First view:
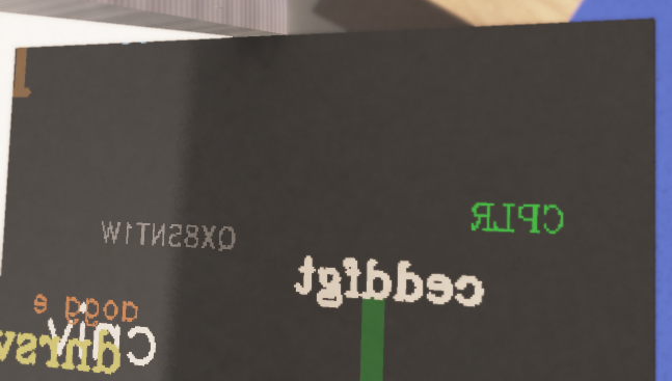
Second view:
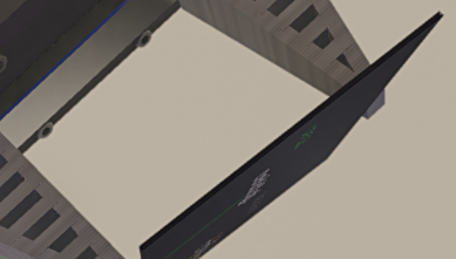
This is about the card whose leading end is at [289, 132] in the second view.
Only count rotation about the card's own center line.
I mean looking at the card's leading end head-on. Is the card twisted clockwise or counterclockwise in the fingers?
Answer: Clockwise
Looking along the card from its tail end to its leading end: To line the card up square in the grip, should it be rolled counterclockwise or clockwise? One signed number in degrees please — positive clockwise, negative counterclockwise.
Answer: 4.3
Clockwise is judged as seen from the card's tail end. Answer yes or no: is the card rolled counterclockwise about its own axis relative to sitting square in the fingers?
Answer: Yes
